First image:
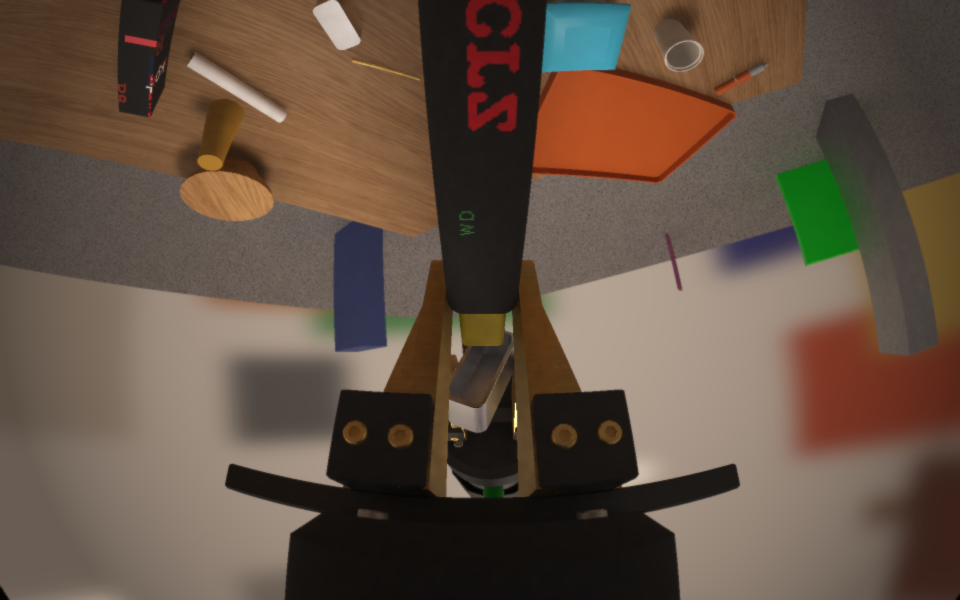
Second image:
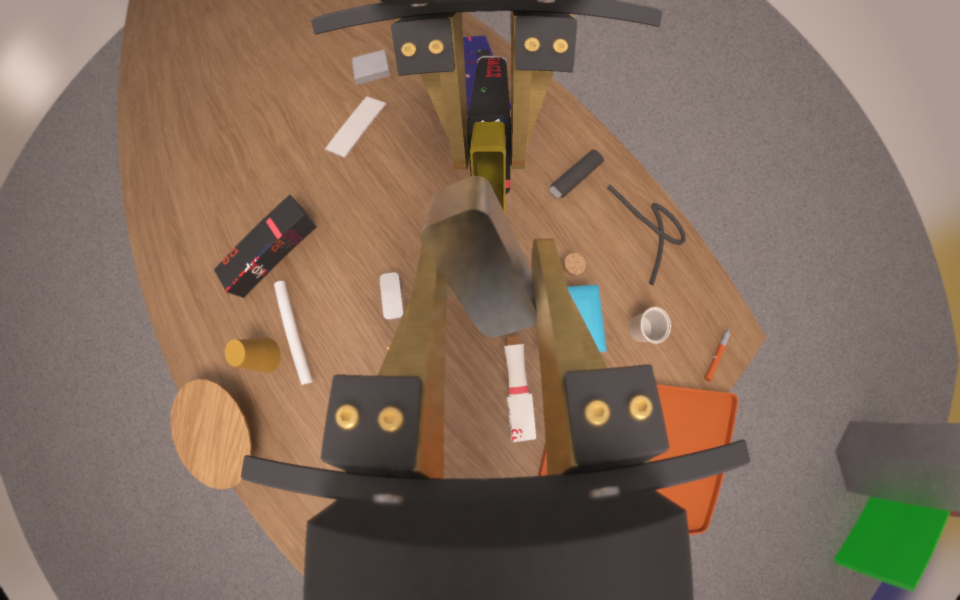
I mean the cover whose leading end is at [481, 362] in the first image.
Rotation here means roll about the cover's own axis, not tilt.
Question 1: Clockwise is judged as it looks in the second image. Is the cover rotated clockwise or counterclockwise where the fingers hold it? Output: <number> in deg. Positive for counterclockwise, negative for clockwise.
+22

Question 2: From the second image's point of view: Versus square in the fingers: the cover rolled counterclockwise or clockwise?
counterclockwise

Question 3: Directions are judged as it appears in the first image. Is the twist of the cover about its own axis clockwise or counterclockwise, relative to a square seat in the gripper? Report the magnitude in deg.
clockwise, 22°

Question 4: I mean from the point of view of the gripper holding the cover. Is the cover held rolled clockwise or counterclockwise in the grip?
counterclockwise
